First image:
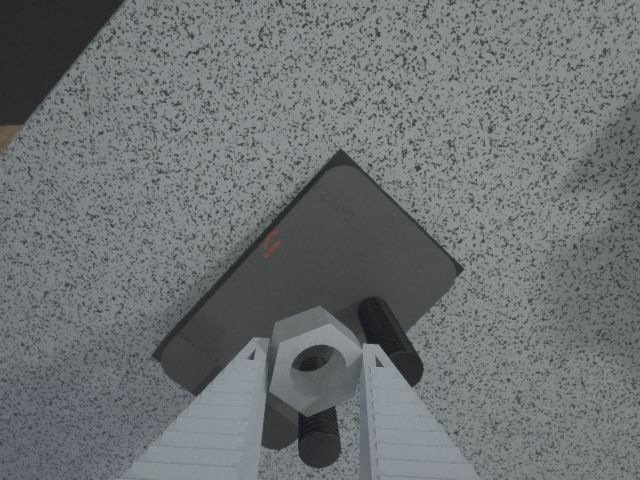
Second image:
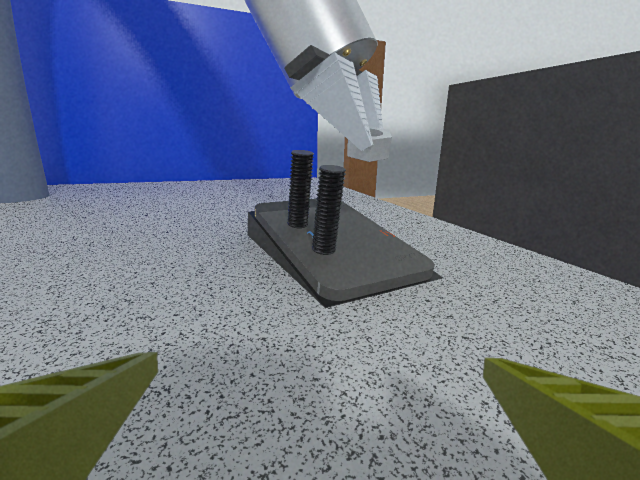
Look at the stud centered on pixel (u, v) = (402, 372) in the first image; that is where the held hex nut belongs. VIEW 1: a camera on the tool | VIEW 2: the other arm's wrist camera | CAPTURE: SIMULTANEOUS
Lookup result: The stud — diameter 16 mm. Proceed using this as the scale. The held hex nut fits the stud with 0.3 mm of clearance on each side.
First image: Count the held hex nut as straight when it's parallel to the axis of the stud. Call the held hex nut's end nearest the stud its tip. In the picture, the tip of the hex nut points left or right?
left
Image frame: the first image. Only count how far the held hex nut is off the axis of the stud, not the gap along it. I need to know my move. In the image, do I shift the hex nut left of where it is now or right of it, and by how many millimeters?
Right of it, 27.5 mm
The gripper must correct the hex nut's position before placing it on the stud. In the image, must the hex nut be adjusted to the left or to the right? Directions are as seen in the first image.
To the right
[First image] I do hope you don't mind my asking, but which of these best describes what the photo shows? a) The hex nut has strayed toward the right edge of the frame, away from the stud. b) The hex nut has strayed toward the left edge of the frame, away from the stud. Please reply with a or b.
b
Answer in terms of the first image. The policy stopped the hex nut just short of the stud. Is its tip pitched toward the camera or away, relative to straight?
Its tip is pitched toward the camera.
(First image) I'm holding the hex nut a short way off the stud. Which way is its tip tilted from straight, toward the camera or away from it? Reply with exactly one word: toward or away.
toward
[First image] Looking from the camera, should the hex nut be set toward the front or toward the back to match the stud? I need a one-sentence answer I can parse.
It should be set toward the back.
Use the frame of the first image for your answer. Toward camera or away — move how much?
20.9 mm away from the camera.
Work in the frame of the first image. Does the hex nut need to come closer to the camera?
No.
